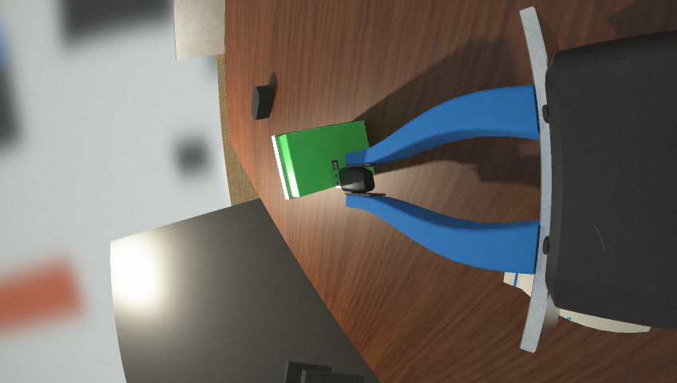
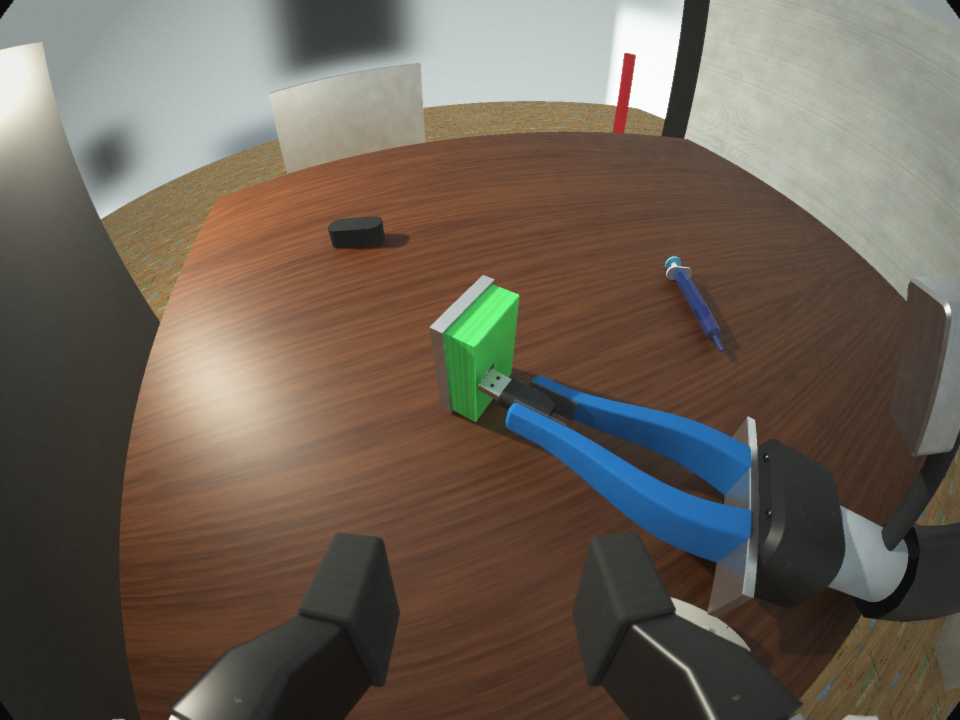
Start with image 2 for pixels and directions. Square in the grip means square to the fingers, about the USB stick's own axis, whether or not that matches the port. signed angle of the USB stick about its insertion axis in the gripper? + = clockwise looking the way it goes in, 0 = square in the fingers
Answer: -14°
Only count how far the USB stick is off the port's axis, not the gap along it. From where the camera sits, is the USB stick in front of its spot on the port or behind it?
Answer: in front
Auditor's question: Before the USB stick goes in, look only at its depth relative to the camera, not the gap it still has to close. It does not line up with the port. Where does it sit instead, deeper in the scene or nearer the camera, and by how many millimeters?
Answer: Nearer the camera, 5.8 mm
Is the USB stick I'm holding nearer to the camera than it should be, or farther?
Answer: It's nearer than it should be.
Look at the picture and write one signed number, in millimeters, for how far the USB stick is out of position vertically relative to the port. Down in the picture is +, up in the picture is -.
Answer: +2.9 mm
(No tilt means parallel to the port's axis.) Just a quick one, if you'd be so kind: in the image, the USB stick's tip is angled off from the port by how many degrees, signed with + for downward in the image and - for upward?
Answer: -3°
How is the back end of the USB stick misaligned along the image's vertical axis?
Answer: Tilted down
